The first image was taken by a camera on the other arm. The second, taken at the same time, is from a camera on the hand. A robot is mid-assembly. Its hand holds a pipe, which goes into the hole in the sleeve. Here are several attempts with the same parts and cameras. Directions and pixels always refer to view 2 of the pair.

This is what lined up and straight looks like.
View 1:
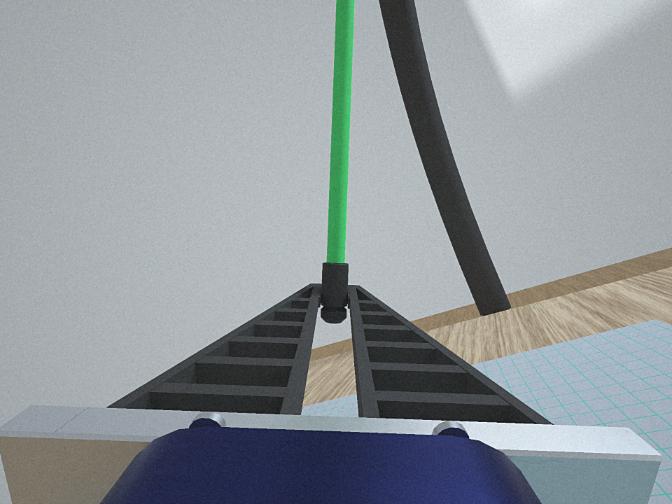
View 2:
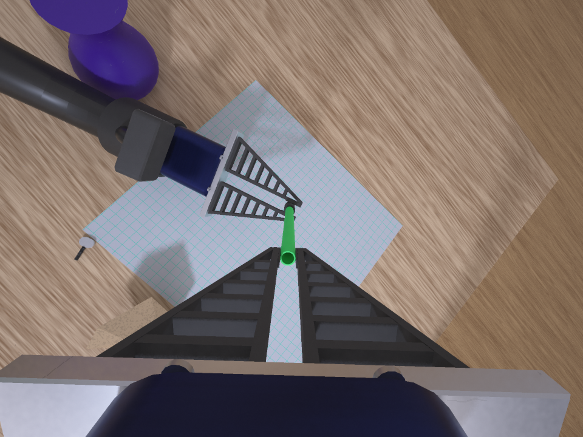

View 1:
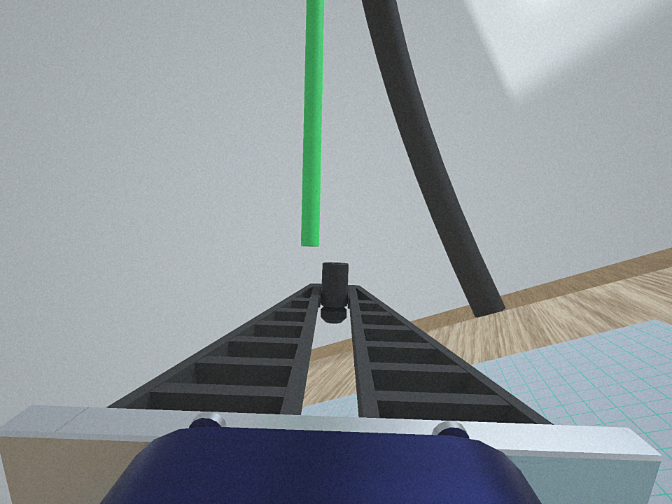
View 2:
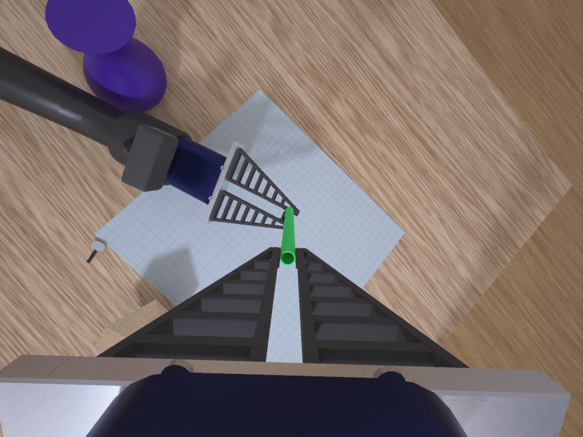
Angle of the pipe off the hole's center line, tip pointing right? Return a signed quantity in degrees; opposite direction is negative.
-3

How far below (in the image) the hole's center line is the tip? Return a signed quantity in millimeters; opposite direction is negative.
-10

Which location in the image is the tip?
(289,210)

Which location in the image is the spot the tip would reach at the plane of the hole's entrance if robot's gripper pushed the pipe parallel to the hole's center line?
(289,209)

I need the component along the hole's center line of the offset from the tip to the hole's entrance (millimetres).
6 mm
